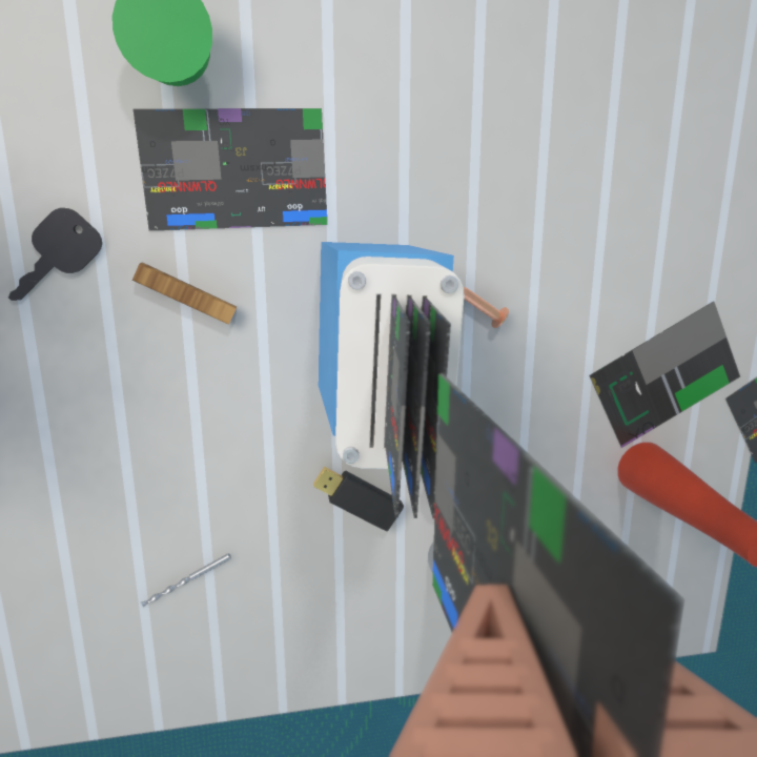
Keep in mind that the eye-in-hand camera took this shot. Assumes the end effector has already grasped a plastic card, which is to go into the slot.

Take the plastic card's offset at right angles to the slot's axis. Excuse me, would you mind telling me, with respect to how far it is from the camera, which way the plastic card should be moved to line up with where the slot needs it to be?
Nearer the camera
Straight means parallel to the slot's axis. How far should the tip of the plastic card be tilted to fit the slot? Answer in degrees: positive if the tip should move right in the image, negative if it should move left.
+6°
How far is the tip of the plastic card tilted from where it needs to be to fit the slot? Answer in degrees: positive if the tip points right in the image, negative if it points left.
-6°
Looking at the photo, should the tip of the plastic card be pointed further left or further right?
It should be pointed further right.
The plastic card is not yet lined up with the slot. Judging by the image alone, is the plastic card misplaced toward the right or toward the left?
Toward the right
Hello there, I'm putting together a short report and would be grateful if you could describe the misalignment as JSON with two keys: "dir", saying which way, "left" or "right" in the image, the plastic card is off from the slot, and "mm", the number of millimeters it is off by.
{"dir": "right", "mm": 9.6}
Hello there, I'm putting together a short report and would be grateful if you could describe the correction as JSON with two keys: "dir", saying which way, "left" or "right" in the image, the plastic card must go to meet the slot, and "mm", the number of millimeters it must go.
{"dir": "left", "mm": 9.6}
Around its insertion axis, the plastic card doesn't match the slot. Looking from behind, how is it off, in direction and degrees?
Counter-clockwise by 2°
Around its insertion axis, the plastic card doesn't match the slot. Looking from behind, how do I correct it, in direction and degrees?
Clockwise by 2°
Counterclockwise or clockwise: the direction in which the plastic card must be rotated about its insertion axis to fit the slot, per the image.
clockwise
